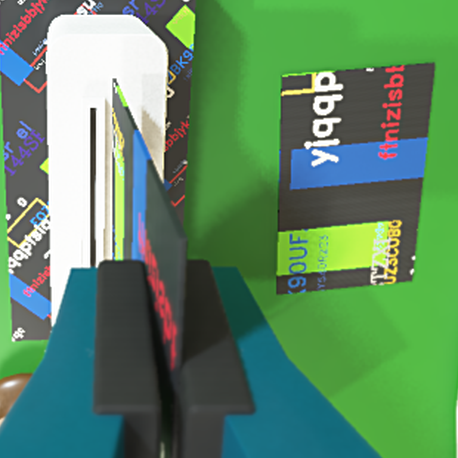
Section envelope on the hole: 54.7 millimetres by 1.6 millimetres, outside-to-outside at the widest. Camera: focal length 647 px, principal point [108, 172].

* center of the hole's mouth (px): [93, 212]
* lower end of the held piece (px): [113, 186]
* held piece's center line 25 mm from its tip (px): [124, 229]
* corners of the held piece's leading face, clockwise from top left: [112, 84], [116, 84], [115, 278], [111, 279]
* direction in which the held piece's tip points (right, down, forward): [-0.08, -0.34, 0.94]
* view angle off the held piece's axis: 22°
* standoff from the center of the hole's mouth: 3.0 mm
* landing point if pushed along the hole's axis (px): [112, 182]
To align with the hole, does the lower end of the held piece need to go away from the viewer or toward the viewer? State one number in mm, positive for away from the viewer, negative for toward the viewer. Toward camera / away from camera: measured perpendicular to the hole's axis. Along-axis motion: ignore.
6.9
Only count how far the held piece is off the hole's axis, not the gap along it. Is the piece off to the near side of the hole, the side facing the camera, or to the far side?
near
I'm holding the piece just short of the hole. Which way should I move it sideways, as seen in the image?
Left.
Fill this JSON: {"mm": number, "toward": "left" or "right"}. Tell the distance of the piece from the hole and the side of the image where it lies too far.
{"mm": 6.2, "toward": "right"}
